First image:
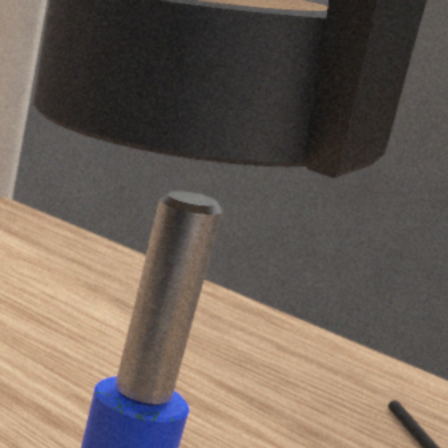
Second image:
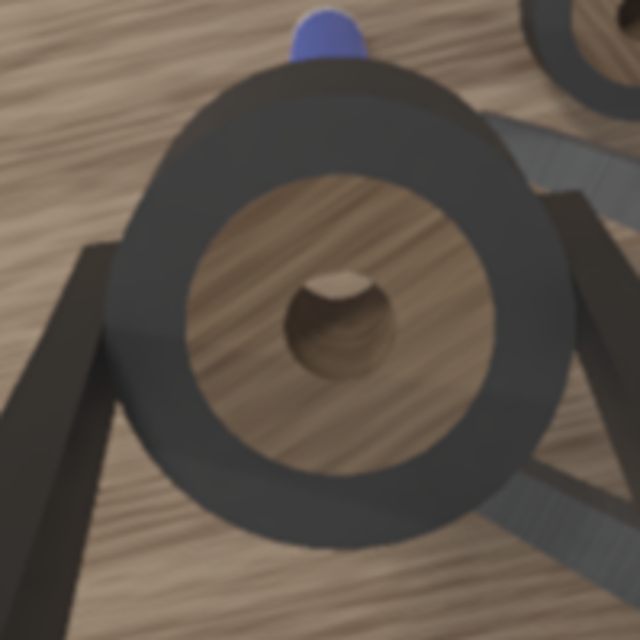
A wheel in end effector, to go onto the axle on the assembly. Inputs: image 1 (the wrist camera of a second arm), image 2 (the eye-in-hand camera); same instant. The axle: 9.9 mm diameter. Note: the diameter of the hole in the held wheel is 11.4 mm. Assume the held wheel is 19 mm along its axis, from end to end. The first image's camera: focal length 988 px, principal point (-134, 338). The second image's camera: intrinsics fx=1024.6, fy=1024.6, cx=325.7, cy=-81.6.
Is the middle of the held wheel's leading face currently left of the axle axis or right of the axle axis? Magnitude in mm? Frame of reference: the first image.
left, 3.3 mm
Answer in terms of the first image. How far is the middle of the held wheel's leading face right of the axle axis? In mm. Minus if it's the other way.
-3.3
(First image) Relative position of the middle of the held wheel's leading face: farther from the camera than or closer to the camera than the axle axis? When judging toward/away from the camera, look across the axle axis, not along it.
closer
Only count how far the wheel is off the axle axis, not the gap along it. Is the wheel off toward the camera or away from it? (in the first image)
toward
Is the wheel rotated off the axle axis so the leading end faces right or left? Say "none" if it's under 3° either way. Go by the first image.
none
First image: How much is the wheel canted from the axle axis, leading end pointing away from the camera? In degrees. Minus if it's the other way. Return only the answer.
0.9
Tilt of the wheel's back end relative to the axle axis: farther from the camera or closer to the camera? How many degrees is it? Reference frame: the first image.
closer, 0.9°
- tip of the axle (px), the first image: (192, 198)
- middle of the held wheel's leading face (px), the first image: (188, 126)
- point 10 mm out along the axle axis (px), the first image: (208, 136)
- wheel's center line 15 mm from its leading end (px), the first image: (210, 23)
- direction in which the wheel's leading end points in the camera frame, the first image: [-0.09, 0.91, 0.42]
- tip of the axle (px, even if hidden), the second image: (334, 181)
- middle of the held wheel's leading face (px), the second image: (337, 251)
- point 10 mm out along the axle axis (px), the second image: (335, 207)
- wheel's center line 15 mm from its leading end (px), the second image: (339, 308)
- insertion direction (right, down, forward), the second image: [-0.01, -0.05, 1.00]
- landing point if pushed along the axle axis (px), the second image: (336, 218)
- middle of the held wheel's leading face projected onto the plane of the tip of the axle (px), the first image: (170, 199)
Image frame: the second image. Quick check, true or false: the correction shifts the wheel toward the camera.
True
